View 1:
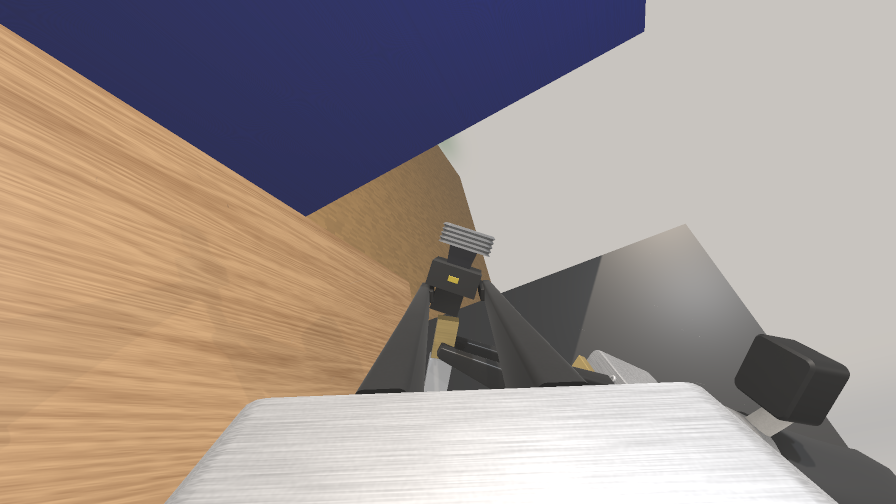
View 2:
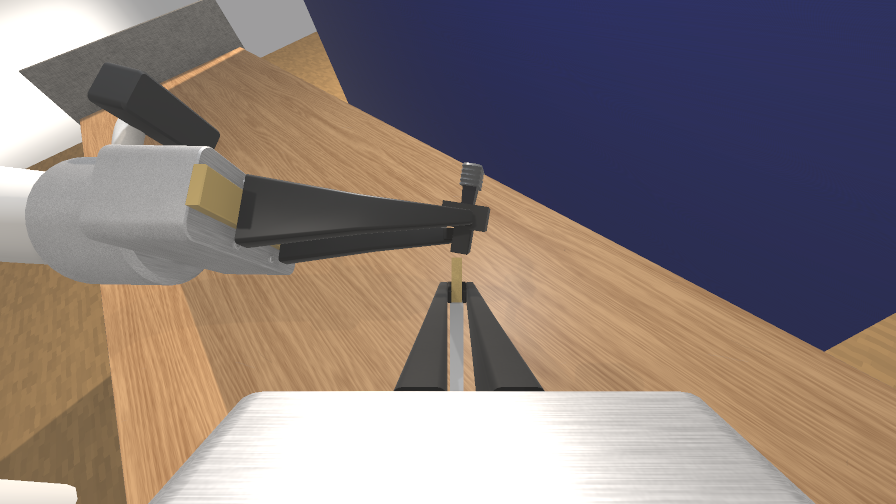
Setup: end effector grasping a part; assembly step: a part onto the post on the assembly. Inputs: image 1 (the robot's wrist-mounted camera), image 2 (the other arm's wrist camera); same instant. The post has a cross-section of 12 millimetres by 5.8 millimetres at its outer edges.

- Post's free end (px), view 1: (448, 318)
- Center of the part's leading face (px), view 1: (443, 310)
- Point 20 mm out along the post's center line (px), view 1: (454, 285)
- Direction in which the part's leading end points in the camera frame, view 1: [-0.30, 0.95, 0.10]
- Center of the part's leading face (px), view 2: (460, 252)
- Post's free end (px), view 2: (456, 257)
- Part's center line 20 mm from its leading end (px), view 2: (465, 218)
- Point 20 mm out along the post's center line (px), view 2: (456, 222)
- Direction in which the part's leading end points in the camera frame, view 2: [-0.16, 0.98, 0.11]
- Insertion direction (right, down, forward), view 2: [0.00, 1.00, -0.03]
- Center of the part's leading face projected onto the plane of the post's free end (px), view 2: (460, 257)
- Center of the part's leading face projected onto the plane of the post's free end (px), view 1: (443, 315)

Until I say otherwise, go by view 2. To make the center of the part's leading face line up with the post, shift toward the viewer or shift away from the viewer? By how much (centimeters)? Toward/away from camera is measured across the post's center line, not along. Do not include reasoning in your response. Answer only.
0.3 cm toward

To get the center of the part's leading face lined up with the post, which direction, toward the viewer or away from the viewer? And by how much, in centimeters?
0.3 cm toward

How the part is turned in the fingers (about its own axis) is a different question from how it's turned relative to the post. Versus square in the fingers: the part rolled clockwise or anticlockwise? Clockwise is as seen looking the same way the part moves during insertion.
Clockwise

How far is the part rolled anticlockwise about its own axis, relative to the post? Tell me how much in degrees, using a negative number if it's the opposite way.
-9

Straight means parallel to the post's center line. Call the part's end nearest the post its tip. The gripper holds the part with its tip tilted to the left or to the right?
The tip is tilted to the left.

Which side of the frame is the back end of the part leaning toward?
Right

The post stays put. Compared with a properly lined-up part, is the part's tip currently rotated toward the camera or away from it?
The tip is rotated 8° away from the camera.

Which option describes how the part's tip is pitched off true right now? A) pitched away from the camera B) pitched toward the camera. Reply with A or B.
A

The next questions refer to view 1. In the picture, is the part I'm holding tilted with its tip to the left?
Yes
